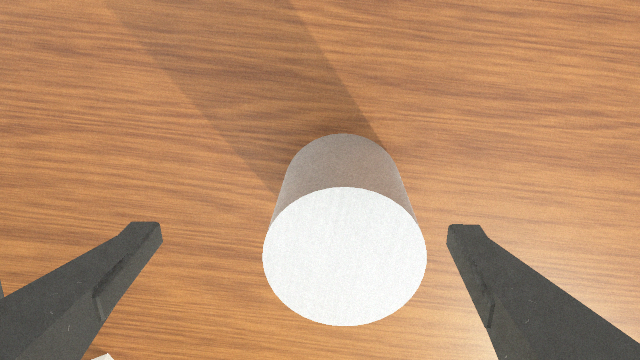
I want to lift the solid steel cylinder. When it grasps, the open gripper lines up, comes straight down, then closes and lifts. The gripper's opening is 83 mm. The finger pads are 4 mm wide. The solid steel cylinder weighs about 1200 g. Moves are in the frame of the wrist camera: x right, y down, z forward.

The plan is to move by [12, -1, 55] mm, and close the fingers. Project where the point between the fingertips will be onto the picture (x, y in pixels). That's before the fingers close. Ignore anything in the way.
[335, 214]

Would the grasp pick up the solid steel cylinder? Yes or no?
Yes
